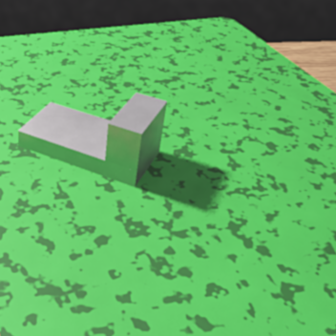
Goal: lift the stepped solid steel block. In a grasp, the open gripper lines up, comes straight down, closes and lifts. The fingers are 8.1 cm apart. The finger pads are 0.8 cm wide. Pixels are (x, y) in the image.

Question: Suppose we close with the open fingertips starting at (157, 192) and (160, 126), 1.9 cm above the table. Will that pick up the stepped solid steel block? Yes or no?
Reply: No
